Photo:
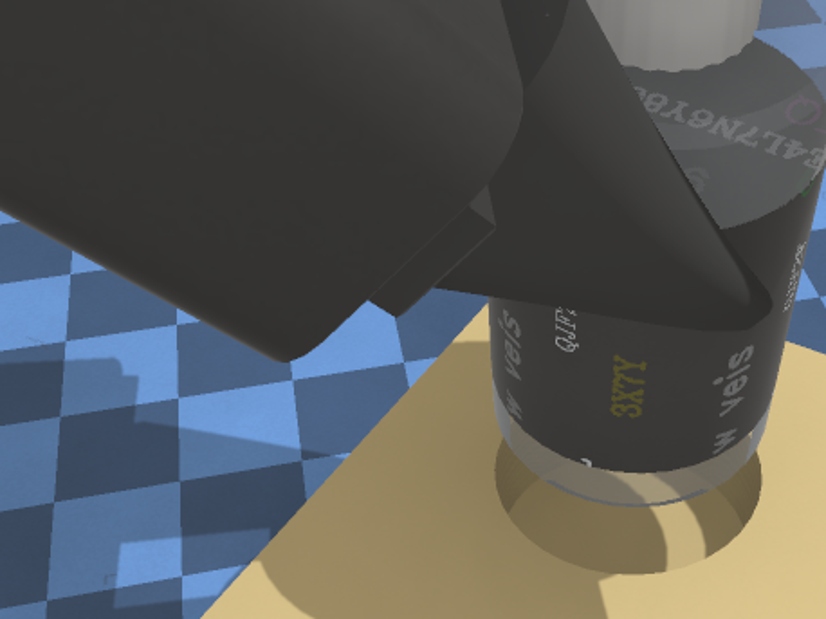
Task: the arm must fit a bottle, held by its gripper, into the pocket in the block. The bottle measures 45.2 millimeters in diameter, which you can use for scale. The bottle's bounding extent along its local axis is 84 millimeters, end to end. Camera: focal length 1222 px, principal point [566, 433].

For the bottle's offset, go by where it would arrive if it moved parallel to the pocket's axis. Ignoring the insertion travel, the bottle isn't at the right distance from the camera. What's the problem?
It's too far from the camera.
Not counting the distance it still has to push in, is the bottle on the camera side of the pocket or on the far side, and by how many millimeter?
On the far side, 1 mm.
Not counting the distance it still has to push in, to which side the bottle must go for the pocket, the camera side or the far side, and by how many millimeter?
To the camera side, 1 mm.
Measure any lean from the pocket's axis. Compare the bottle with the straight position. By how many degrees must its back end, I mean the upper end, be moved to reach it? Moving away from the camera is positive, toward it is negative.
+5°
